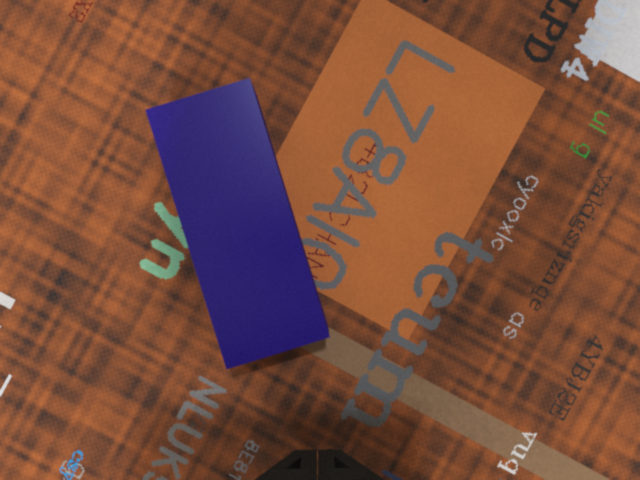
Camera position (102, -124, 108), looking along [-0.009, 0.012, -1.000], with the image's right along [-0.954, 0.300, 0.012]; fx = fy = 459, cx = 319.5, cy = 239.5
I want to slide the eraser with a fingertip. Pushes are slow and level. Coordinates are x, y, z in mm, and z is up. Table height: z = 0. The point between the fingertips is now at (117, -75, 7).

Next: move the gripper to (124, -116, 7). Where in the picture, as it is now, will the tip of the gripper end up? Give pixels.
(228, 303)

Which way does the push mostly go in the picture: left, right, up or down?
up

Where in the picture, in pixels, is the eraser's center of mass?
(242, 224)

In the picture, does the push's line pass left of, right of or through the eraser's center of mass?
Left of it

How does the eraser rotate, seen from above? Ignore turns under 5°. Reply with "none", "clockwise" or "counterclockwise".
clockwise
